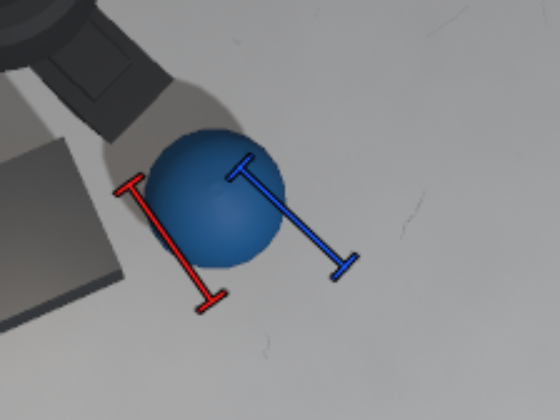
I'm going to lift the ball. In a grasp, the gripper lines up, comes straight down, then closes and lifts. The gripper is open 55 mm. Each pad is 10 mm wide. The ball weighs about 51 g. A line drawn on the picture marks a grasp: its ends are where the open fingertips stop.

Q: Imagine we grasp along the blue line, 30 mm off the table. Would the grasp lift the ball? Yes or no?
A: No
